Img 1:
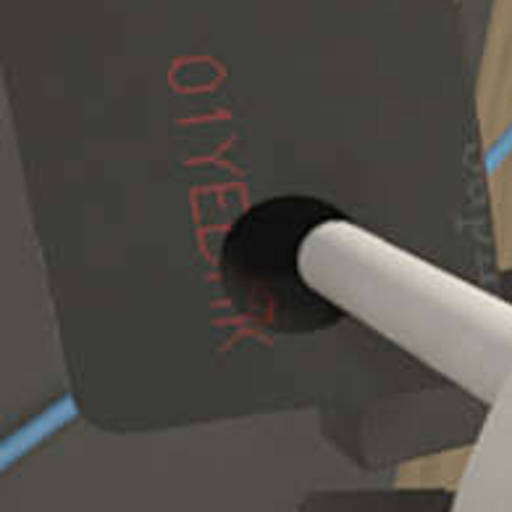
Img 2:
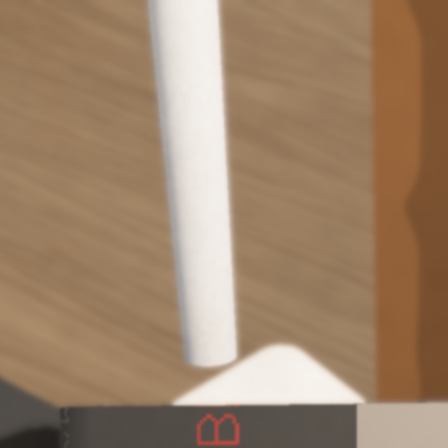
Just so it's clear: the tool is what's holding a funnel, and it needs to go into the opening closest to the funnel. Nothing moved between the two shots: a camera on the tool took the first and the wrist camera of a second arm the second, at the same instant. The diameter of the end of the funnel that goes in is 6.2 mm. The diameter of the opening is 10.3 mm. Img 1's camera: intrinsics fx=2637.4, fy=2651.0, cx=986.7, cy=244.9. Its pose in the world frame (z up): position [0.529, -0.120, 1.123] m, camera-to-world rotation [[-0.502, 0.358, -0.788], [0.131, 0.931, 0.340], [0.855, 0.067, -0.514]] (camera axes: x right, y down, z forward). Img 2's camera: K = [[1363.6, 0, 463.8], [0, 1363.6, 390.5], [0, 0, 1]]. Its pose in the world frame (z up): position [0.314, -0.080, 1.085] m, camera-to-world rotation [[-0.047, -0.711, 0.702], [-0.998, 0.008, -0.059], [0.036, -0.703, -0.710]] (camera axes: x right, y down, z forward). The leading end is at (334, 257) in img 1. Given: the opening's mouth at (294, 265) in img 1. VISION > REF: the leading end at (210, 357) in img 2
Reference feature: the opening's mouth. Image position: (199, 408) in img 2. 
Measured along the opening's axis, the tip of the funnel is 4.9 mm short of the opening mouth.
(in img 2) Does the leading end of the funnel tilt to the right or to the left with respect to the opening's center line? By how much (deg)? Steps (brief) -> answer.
Leading end at (210, 357)
30 mm back along its center line: (185, 38)
If it were straight, that would be at (209, 49)
The difference has a component of 23.6 px to the left
At about 11.01 px/mm, that's 23.6 / 11.01 = 2.1 mm
Its back end leans asin(2.1 / 30) = 4° that way, so its leading end points to the right
So: 4° right
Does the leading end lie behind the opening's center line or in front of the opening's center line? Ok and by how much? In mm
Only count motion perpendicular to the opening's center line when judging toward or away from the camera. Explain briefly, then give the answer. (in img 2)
Img 2: leading end at (210, 357), opening at (199, 408)
Img 1: leading end at (334, 257), opening at (294, 265)
Let g be the gap along the axis, d the offset away from img 2's camera, and s the offset to the right in img 2
s ≈ 1.1 mm
In img 2 it looks 5.0 mm out along the axis: 1.0 g - 0.03 d = 5.0
In img 1 it looks 2.5 mm across the axis (right is positive): -0.9 d - 0.44 s = 2.5
Solving: g = 4.9 mm, d = -3.3 mm
So: 3.3 mm in front
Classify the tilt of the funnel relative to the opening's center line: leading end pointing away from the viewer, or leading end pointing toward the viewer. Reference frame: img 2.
away
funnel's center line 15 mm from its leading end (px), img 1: (426, 311)
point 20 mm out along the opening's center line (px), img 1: (282, 366)
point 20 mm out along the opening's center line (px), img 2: (198, 206)
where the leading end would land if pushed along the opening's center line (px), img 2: (211, 407)
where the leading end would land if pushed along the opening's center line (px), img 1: (335, 235)
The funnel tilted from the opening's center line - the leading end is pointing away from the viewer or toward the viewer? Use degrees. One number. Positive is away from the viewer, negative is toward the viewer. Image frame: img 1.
6
